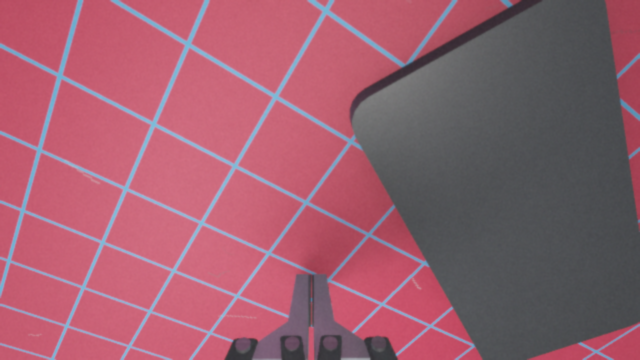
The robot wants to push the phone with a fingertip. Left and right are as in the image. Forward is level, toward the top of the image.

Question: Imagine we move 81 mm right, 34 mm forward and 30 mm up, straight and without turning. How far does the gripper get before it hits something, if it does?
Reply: All the way

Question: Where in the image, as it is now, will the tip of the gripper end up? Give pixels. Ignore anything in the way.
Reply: (596, 274)

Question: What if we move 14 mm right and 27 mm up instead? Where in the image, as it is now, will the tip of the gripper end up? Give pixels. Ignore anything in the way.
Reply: (353, 345)

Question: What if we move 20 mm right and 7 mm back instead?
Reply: (359, 296)
